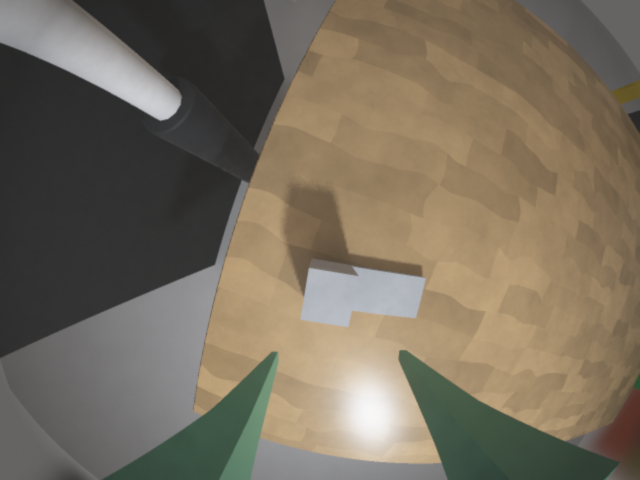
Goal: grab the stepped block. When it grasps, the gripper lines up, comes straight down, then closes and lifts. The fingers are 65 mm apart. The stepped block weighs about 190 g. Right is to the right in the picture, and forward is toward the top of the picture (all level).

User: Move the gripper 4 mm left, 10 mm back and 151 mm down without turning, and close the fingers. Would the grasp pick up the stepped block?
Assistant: Yes

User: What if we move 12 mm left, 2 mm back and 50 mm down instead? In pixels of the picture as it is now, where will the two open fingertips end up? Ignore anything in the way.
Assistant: (272, 323) and (362, 324)

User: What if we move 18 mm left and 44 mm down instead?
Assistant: (263, 324) and (356, 325)
